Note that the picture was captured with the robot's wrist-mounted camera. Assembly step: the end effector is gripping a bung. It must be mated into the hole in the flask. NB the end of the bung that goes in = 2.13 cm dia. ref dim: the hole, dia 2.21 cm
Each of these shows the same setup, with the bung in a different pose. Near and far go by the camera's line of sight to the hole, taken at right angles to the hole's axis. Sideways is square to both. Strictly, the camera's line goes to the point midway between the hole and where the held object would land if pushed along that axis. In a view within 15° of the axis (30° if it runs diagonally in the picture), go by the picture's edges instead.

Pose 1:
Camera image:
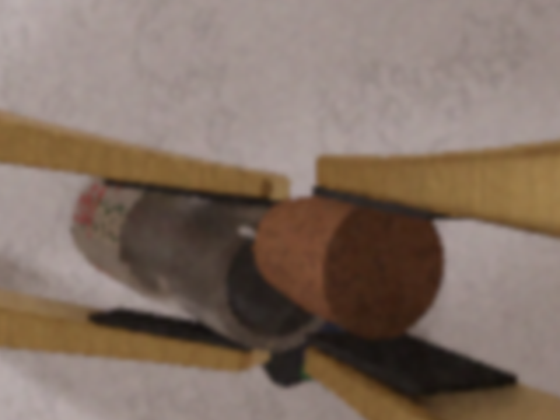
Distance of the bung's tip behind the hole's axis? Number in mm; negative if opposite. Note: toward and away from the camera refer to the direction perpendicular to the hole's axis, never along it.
-6
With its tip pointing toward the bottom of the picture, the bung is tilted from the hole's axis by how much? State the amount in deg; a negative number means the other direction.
1
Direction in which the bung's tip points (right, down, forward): [-0.25, 0.00, 0.97]

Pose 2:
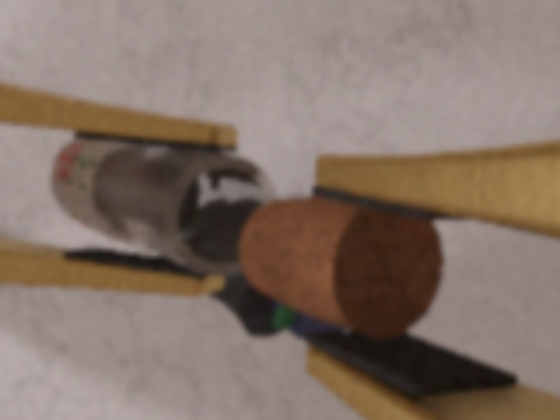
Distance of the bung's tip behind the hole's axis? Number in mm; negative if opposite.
-10
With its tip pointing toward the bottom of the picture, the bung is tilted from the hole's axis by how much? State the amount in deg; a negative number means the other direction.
4
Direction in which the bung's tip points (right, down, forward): [-0.39, 0.02, 0.92]

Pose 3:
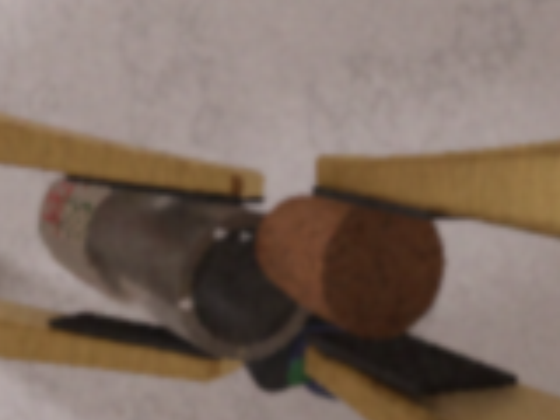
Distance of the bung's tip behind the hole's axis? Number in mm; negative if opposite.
6
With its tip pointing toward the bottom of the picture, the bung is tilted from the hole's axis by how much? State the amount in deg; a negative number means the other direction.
0
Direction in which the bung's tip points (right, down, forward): [-0.24, -0.01, 0.97]

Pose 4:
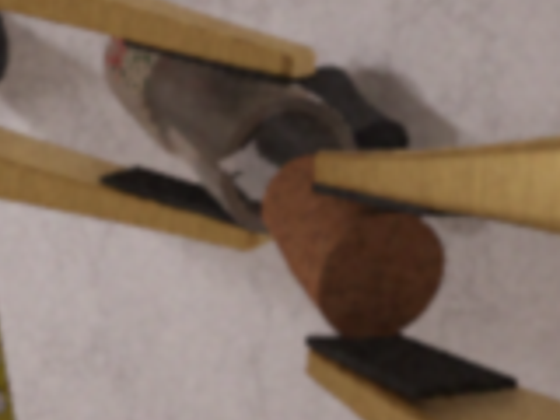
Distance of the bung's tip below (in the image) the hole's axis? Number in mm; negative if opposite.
3
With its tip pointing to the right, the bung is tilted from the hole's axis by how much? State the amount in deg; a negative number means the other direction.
-2
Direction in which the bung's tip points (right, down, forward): [-0.20, -0.30, 0.93]

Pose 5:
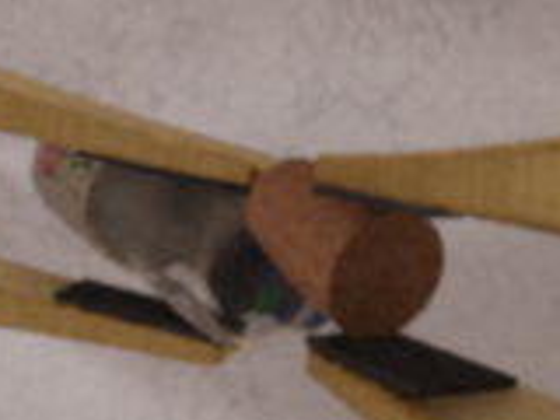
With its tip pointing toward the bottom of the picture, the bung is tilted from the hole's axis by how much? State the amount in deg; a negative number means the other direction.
-6
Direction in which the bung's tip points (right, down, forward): [-0.34, -0.28, 0.90]

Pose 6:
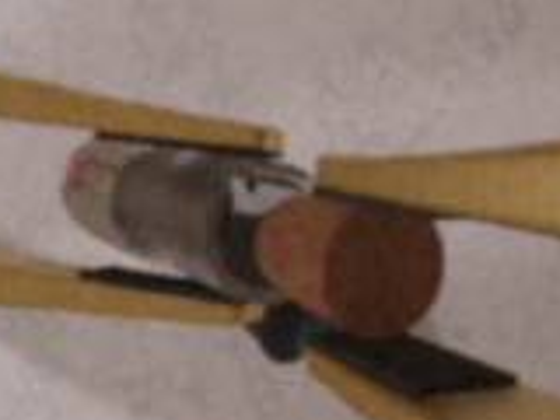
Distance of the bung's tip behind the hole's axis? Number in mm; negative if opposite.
0
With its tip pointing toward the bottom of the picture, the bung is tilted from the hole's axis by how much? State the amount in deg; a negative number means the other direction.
0
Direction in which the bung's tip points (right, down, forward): [-0.25, -0.01, 0.97]

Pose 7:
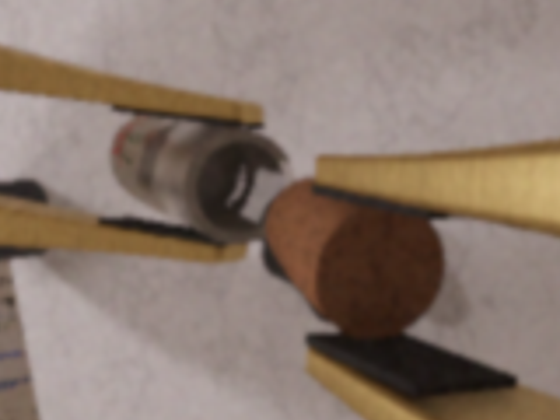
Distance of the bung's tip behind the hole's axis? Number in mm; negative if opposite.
-5
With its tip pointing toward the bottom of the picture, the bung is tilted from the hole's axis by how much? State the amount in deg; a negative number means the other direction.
-6
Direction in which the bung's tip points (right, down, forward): [-0.16, -0.14, 0.98]

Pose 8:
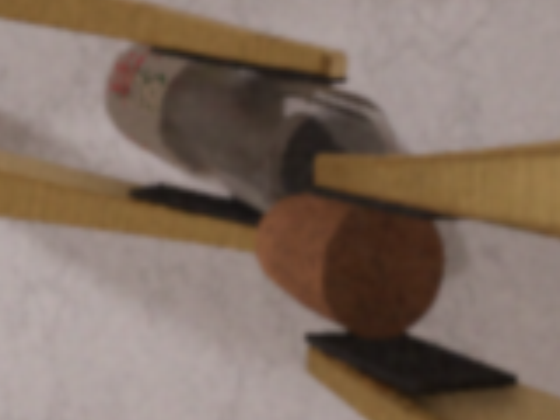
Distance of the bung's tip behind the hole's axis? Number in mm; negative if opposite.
-1
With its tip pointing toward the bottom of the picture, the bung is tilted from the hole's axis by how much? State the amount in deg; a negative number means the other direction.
6
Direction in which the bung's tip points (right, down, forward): [-0.25, -0.01, 0.97]
